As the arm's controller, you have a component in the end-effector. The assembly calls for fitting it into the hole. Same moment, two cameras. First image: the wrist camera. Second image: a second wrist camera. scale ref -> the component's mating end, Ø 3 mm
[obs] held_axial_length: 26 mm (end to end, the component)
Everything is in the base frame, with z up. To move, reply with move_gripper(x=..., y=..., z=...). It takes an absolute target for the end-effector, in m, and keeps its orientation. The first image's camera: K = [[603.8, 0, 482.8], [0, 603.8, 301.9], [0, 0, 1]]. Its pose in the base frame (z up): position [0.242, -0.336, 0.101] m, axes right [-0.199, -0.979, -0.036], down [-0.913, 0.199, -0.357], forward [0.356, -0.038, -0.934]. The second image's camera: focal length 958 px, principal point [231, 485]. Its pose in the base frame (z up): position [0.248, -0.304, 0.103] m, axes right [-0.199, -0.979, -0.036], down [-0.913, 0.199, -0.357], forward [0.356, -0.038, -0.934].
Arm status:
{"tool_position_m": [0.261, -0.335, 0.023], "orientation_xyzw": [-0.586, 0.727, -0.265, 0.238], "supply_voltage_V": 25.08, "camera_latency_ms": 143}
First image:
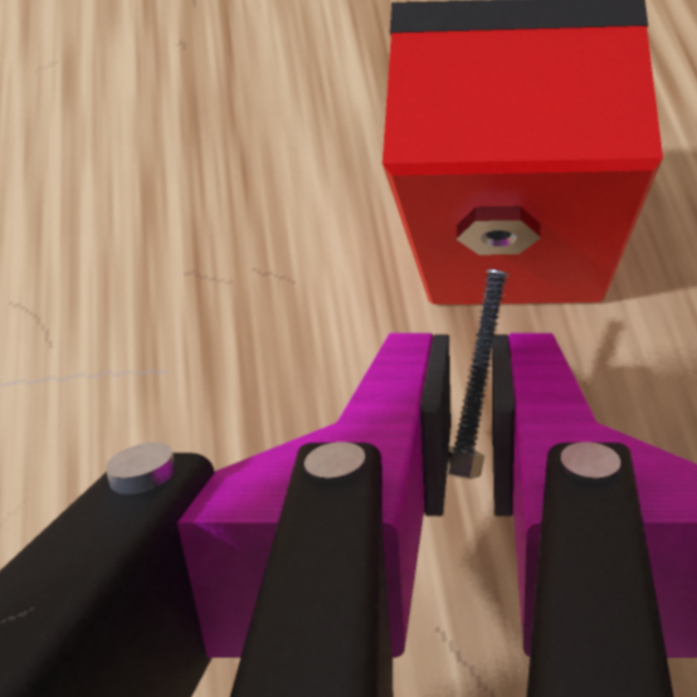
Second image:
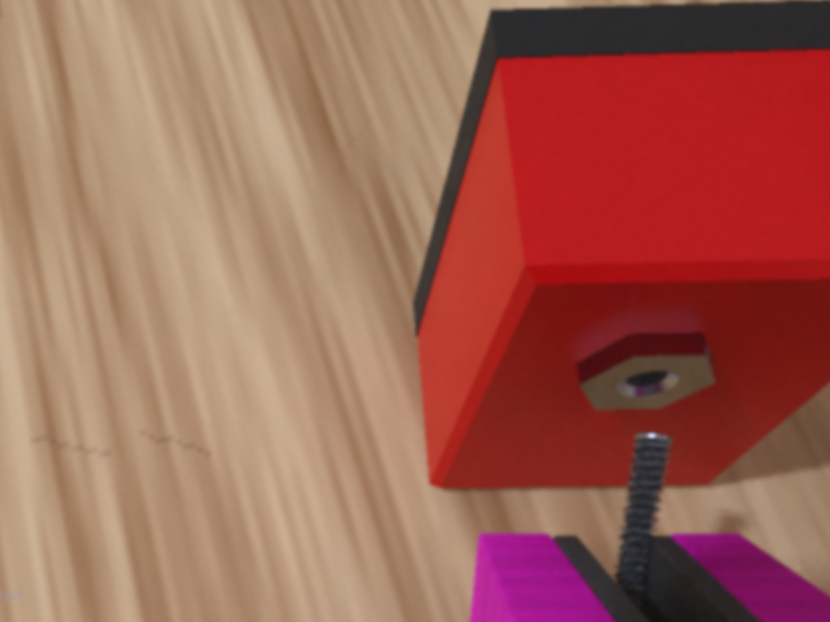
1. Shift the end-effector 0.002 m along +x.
move_gripper(x=0.263, y=-0.335, z=0.023)
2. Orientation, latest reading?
[-0.586, 0.727, -0.265, 0.238]
